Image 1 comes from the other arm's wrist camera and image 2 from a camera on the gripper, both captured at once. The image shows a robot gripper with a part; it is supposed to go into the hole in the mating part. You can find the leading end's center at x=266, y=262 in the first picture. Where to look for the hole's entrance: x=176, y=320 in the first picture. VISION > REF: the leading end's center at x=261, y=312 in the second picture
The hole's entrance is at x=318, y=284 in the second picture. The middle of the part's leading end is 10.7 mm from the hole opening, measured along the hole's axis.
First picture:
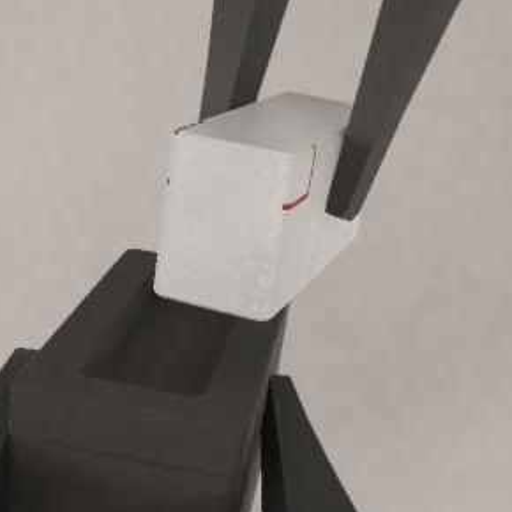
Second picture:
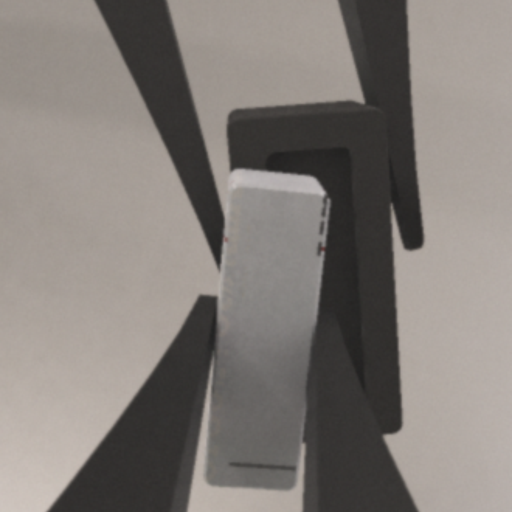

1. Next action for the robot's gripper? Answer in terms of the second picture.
Turn the part 11 deg counterclockwise, as seen from its back end. Shift the part 11.5 mm right and 2.5 mm up in the image. Then push it straight in.
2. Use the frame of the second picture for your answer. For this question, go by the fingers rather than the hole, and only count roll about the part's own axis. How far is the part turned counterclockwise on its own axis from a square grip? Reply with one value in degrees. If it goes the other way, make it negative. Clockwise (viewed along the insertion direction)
0
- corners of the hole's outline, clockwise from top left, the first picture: x=156, y=263, x=252, y=280, x=202, y=398, x=75, y=374
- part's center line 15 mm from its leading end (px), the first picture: x=283, y=159
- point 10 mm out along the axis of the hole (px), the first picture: x=185, y=256
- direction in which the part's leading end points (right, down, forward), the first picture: [-0.14, 0.91, 0.39]
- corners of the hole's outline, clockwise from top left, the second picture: x=264, y=153, x=352, y=146, x=369, y=406, x=287, y=414
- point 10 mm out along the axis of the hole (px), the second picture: x=323, y=296
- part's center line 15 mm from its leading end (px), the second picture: x=263, y=334
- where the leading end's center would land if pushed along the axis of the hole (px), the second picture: x=259, y=298
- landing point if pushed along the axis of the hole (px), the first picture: x=255, y=331
